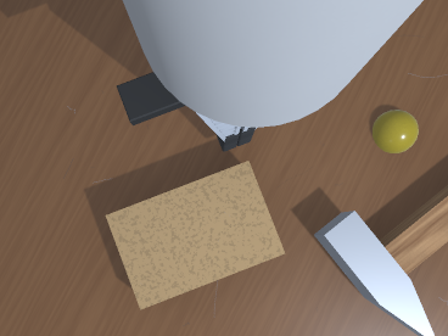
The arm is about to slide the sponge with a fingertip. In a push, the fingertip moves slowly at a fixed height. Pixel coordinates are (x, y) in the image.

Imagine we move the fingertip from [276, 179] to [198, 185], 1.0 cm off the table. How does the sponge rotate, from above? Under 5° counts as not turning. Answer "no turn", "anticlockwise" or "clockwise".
anticlockwise

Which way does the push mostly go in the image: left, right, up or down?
left
